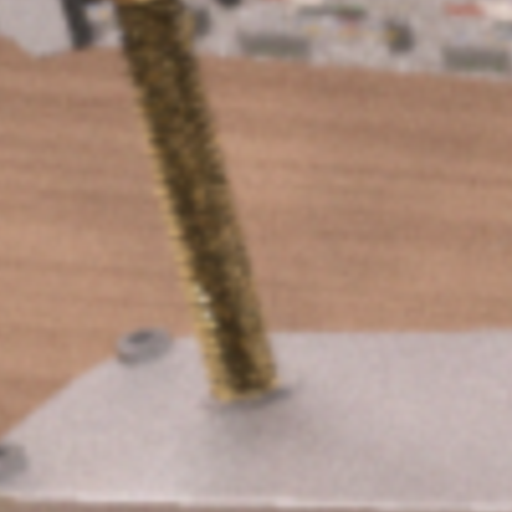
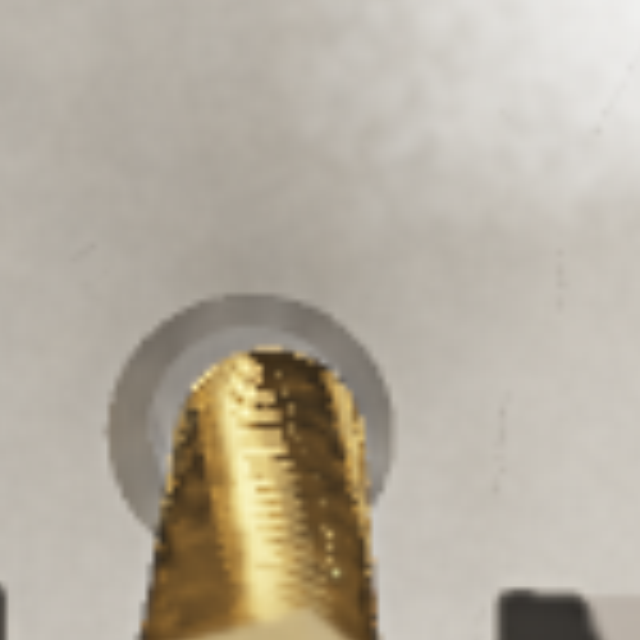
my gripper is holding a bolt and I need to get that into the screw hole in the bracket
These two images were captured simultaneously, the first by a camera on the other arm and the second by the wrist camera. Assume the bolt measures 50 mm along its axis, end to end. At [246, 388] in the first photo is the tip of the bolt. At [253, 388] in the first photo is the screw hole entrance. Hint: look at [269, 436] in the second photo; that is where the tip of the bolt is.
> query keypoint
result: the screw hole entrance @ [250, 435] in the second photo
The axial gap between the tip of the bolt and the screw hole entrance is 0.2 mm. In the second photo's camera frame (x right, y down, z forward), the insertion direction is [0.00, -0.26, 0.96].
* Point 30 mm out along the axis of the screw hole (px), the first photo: [183, 124]
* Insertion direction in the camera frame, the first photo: [0.22, 0.88, 0.43]
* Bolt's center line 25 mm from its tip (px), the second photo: [260, 624]
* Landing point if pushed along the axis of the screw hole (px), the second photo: [269, 434]
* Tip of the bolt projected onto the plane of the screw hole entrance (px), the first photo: [246, 390]
